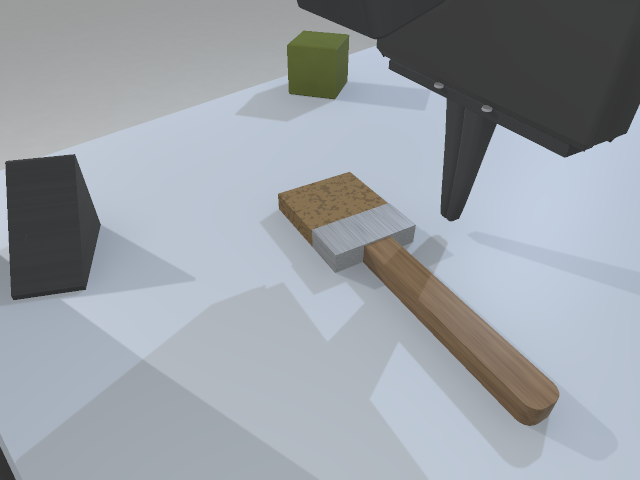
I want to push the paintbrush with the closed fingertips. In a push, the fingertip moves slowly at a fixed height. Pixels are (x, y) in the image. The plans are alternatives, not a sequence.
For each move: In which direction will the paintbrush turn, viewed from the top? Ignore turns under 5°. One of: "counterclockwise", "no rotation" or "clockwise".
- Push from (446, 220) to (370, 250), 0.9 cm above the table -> no rotation
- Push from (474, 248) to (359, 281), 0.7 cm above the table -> clockwise
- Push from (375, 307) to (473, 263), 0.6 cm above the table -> counterclockwise
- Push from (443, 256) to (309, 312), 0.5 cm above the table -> clockwise
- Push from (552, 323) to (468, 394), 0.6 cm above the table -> clockwise
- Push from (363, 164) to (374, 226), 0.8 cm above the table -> counterclockwise
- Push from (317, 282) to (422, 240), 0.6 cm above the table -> counterclockwise
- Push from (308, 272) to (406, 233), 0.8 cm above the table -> clockwise
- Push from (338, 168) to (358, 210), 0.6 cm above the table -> no rotation
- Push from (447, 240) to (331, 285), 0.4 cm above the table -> clockwise
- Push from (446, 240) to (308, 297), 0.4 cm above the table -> clockwise
